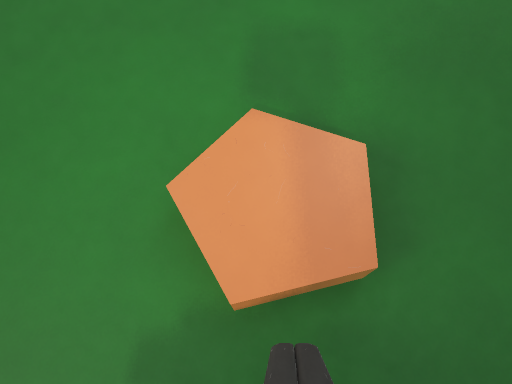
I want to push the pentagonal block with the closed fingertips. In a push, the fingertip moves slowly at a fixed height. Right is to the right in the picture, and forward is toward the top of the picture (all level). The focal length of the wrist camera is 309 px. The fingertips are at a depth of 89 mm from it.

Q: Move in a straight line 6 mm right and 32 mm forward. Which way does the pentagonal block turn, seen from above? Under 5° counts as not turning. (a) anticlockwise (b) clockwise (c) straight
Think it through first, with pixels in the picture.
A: The push goes from (293, 349) to (305, 241).
In the picture, it goes mostly up.
The center of mass is at (276, 203).
The push's line passes right of the center of mass.
Pushing up, right of the center of mass, turns it counterclockwise.
Answer: a

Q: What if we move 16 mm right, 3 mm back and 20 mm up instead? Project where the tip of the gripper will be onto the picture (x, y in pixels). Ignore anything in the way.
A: (373, 363)
